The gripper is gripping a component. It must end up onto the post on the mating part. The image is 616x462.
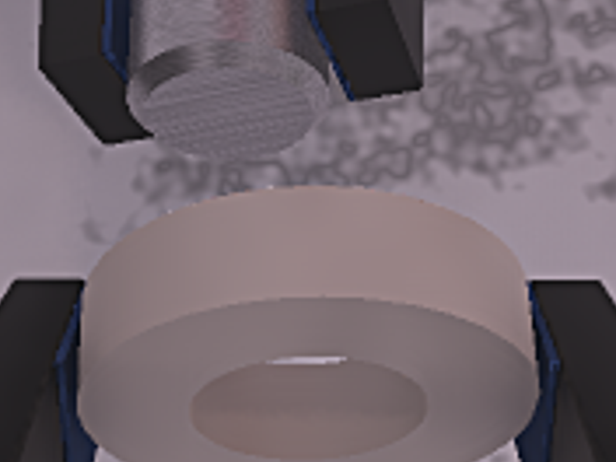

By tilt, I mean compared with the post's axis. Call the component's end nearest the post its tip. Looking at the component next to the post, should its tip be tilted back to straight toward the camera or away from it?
Its tip should be tilted back toward the camera.
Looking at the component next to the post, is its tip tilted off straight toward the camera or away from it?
Its tip is tilted off away from the camera.
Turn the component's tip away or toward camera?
toward
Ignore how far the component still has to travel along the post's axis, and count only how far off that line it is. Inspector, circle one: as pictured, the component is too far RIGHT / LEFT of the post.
Right
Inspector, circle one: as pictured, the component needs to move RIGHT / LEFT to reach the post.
Left
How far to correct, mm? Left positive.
8.5 mm
